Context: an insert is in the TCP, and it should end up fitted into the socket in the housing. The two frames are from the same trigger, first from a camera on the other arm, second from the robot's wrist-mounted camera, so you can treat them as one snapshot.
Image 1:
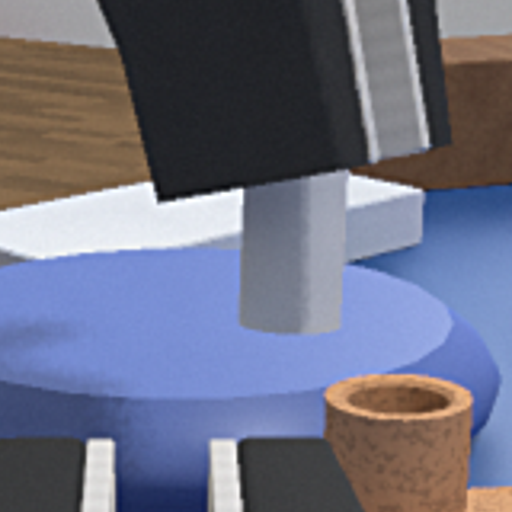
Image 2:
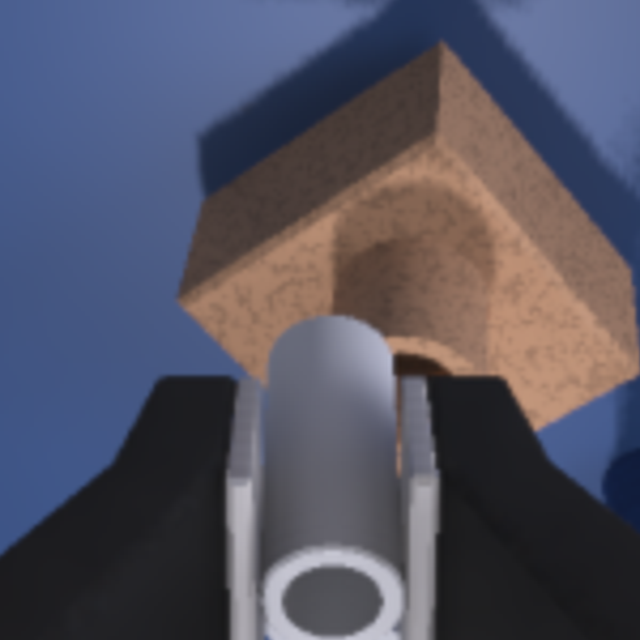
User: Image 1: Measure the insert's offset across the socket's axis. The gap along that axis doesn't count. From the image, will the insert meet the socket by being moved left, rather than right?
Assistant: No
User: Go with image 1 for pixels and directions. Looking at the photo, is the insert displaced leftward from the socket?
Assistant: Yes
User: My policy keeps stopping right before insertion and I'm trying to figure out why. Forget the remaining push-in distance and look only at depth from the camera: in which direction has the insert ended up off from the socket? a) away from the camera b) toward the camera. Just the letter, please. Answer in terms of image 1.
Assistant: b
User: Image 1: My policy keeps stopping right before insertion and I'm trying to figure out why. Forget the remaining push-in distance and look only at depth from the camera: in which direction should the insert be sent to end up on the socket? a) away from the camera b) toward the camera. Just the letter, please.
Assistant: a
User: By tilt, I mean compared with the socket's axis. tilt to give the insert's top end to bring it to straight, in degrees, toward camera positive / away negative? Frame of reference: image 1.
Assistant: +5°
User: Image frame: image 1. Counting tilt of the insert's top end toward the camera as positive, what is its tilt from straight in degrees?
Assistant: -5°
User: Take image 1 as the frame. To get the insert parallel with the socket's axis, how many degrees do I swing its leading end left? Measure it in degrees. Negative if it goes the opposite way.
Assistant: -1
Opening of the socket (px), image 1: (398, 396)
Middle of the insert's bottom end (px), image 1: (289, 324)
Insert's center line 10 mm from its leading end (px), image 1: (293, 234)
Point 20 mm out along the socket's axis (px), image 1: (406, 222)
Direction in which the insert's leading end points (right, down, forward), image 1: [-0.03, 0.95, 0.31]
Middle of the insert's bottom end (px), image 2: (330, 367)
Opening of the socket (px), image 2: (403, 404)
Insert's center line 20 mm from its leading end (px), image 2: (331, 511)
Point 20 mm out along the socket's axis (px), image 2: (393, 543)
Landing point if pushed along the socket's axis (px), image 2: (337, 312)
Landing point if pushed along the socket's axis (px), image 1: (287, 397)
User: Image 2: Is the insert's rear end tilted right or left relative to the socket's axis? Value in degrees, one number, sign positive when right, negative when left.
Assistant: 5
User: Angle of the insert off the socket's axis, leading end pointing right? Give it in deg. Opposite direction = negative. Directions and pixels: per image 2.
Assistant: -5
